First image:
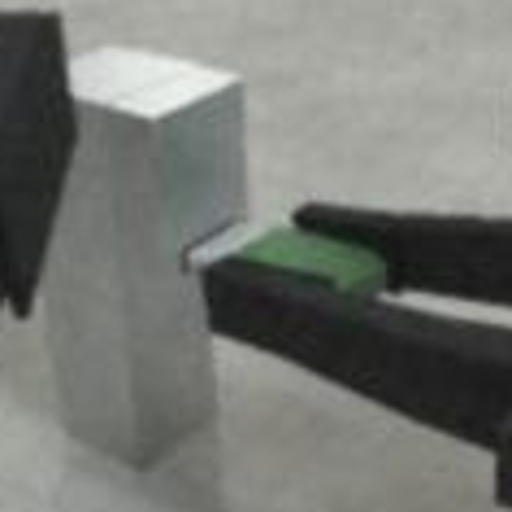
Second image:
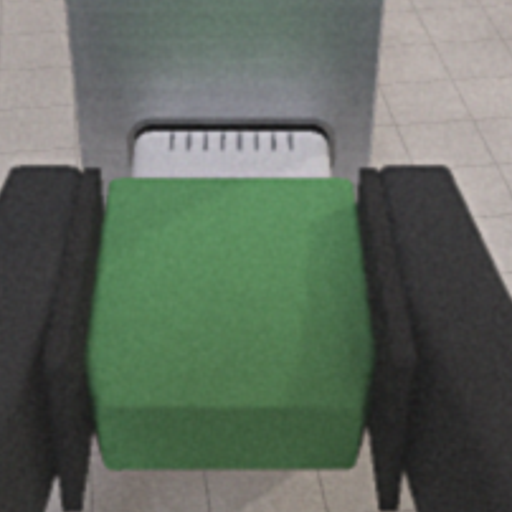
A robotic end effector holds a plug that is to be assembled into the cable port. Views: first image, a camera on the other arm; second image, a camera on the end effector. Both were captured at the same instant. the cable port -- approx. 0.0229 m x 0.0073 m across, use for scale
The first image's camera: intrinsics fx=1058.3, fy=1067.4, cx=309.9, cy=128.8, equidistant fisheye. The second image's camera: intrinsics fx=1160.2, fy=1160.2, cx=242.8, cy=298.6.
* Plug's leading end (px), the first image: (215, 248)
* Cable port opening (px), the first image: (211, 247)
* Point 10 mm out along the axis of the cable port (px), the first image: (241, 257)
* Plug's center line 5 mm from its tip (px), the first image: (230, 253)
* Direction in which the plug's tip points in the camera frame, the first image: [-0.82, -0.19, 0.54]
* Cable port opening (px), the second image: (231, 149)
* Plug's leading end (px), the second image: (231, 155)
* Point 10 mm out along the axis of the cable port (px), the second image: (231, 200)
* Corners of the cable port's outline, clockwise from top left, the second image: (132, 123), (330, 123), (327, 175), (136, 175)
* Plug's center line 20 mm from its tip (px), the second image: (230, 263)
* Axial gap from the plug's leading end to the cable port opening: 1.2 mm
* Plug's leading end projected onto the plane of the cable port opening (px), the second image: (231, 149)
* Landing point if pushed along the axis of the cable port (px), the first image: (211, 247)
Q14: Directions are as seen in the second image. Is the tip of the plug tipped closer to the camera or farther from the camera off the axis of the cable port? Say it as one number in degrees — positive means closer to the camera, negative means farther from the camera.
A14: 0
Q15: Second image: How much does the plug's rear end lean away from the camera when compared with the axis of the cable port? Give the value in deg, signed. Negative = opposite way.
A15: 0
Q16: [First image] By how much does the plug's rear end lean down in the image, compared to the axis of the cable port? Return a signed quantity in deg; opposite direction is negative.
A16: 0
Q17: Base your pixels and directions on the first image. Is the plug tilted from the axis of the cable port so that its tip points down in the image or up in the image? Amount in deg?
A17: 0°
